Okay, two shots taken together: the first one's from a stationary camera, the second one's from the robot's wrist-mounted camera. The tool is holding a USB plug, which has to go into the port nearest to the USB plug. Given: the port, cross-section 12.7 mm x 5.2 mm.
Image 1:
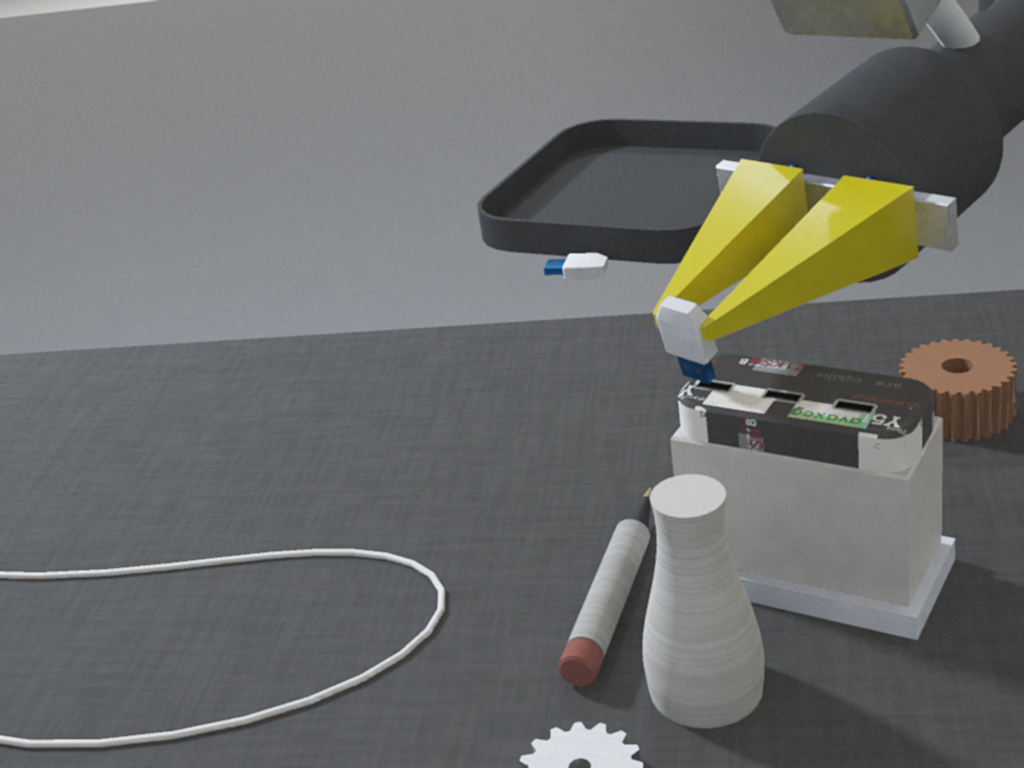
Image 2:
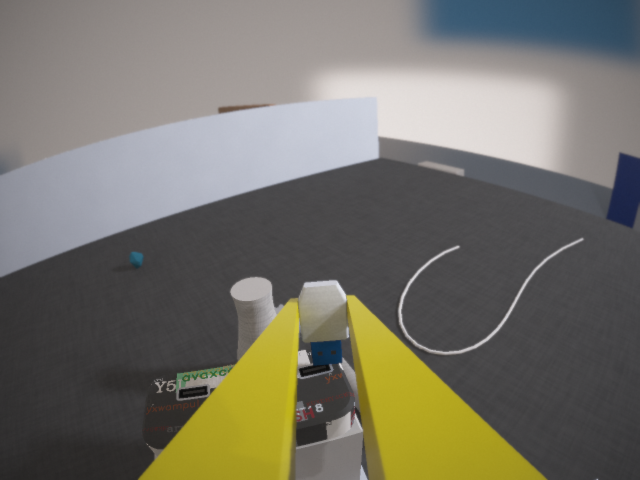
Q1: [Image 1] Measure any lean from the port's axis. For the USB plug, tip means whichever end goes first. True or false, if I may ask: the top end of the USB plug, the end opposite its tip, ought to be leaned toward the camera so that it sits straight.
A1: False
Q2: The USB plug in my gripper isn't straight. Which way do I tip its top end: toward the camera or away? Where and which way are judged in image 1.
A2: Away from the camera.
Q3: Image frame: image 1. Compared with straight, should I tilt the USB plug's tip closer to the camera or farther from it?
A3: Closer to the camera.
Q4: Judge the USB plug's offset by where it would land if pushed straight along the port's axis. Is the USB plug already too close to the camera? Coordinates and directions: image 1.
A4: No
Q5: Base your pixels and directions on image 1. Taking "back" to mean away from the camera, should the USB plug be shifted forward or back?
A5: forward
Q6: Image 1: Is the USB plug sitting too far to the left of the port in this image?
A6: Yes
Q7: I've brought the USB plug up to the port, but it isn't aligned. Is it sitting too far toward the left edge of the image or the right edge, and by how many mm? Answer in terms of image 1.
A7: The left edge, 5.0 mm
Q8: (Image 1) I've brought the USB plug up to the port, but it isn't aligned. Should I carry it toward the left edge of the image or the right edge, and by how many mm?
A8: The right edge, 5.0 mm
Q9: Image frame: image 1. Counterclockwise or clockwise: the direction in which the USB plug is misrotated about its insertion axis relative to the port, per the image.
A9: clockwise
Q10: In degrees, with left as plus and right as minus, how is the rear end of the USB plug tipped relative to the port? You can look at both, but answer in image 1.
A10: +9°
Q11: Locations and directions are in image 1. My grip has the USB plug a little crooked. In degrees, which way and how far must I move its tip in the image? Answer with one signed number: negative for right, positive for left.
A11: 9°
